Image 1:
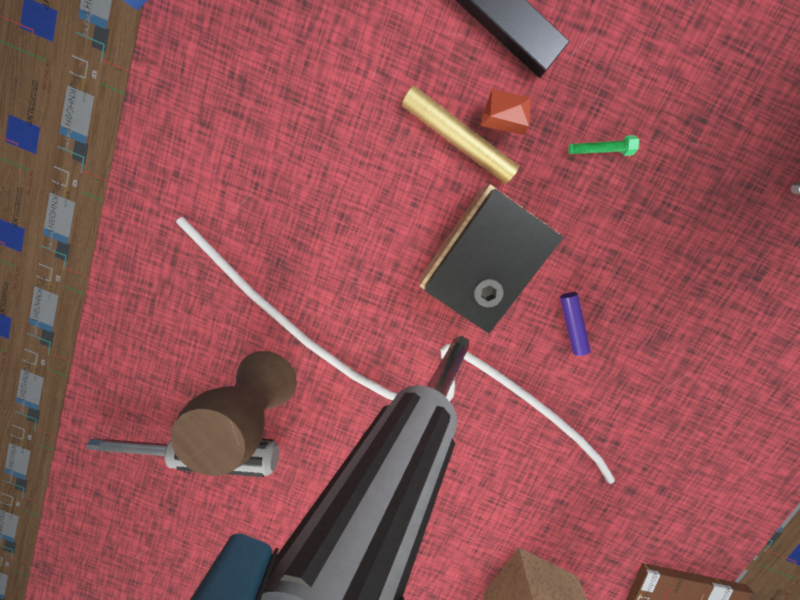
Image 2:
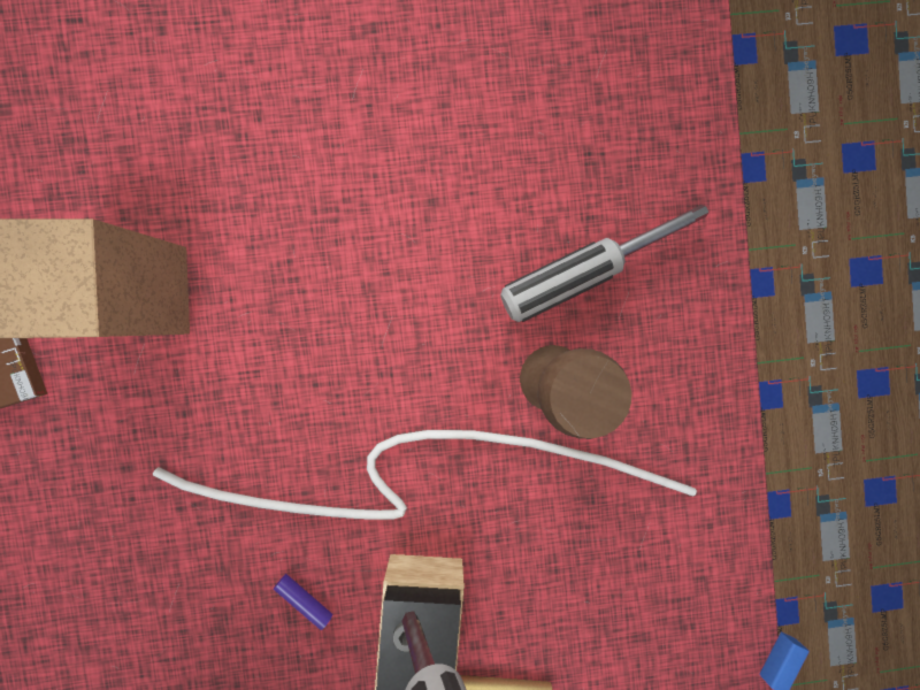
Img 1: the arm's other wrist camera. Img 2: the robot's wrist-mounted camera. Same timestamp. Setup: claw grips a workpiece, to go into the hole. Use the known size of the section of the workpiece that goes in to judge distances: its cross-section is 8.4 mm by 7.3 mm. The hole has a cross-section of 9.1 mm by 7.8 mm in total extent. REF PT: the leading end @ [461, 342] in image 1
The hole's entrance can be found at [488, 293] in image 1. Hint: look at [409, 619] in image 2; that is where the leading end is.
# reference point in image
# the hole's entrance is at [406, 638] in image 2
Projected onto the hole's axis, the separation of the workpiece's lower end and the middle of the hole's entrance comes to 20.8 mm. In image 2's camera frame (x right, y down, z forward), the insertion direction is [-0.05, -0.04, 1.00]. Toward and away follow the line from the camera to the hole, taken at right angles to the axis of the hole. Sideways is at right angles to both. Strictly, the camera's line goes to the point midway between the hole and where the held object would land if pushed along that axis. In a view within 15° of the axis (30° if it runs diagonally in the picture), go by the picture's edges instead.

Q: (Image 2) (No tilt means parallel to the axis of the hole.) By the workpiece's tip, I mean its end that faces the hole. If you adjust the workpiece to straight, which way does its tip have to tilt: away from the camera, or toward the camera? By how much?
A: Toward the camera, 12.5 degrees

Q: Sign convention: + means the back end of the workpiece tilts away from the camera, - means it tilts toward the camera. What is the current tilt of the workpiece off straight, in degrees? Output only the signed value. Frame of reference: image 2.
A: -12.5

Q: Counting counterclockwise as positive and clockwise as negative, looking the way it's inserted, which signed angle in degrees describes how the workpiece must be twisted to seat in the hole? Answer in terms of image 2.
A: -6.5°

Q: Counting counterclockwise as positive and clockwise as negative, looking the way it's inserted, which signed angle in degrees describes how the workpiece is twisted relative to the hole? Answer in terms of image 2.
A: 6.5°

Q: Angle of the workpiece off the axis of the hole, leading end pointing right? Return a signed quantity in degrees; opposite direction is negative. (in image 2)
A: -10.9

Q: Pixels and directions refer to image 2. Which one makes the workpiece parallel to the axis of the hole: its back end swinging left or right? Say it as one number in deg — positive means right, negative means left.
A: -10.9

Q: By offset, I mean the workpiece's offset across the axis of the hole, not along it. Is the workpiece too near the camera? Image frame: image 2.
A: Yes

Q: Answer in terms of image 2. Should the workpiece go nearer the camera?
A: No
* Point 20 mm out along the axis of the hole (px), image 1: [495, 302]
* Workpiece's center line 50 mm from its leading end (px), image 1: [435, 393]
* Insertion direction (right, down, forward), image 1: [0.05, -0.24, 0.97]
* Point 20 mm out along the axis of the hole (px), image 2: [402, 666]
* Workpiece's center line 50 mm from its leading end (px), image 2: [427, 675]
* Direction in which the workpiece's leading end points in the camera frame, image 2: [-0.26, 0.14, 0.96]
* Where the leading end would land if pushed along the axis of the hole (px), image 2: [413, 593]
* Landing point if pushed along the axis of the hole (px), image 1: [458, 329]
